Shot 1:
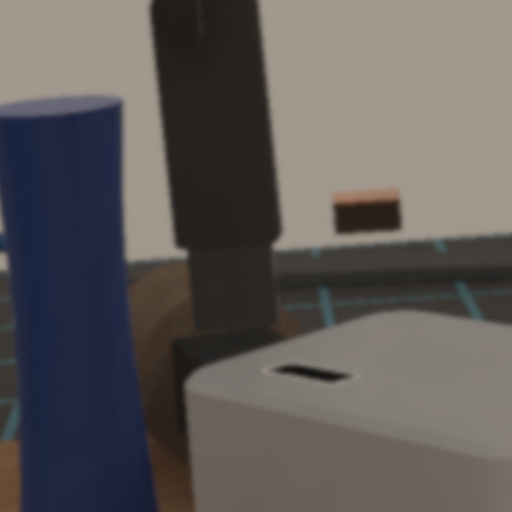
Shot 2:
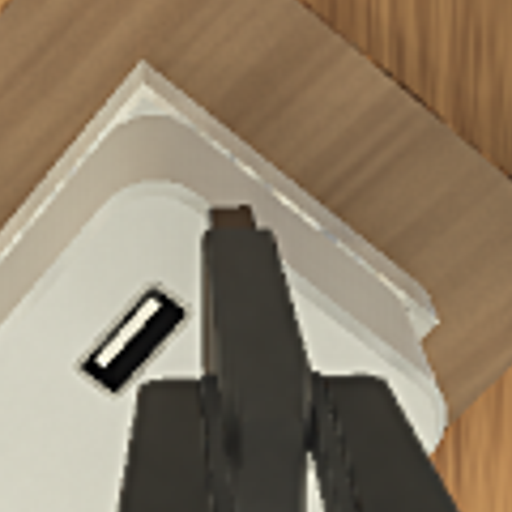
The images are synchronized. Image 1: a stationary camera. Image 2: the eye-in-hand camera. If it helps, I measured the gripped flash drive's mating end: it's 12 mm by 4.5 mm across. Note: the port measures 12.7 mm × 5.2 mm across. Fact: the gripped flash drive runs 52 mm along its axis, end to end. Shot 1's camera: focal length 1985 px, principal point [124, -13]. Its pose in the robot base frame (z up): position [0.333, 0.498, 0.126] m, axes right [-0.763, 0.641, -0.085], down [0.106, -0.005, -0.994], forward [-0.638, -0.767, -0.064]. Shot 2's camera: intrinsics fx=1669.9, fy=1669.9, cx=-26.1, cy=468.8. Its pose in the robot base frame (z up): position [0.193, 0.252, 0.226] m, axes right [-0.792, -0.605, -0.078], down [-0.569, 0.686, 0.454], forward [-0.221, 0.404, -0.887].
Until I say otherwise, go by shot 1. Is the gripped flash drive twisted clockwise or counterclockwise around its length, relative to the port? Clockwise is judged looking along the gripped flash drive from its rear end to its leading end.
counterclockwise

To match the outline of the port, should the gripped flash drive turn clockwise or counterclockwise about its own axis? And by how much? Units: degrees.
41 degrees clockwise

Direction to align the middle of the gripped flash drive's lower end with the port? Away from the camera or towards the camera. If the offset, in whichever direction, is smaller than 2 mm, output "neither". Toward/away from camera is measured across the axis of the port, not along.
towards

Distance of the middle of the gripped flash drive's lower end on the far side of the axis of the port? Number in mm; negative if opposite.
11.2

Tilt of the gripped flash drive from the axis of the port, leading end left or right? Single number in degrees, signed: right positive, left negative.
1

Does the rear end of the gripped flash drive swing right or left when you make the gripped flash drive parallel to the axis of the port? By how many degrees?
1 degree right

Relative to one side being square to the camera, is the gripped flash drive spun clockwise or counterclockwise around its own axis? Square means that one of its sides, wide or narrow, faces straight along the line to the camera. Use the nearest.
clockwise

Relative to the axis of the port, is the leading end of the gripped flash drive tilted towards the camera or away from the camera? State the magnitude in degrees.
0 degrees

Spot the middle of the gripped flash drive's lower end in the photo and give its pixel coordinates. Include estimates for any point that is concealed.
[238, 325]

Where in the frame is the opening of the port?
[311, 373]

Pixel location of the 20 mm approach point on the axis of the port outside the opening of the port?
[299, 228]

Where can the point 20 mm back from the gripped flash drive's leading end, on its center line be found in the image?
[223, 186]

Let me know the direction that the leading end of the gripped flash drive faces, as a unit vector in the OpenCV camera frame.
[0.11, 0.99, 0.06]

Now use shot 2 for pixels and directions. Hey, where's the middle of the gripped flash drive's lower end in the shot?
[229, 260]

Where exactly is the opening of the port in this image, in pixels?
[133, 340]

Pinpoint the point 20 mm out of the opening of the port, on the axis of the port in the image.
[134, 417]

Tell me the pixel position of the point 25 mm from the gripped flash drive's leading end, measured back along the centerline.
[245, 348]

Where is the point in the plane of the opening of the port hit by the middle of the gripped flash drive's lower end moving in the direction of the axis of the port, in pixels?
[226, 246]

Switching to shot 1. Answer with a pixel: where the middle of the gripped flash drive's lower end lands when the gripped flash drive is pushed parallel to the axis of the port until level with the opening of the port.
[241, 357]

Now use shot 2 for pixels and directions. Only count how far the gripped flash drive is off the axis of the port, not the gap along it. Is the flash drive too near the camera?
Yes

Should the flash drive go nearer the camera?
No

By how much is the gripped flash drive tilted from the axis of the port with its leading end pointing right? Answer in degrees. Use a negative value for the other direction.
0
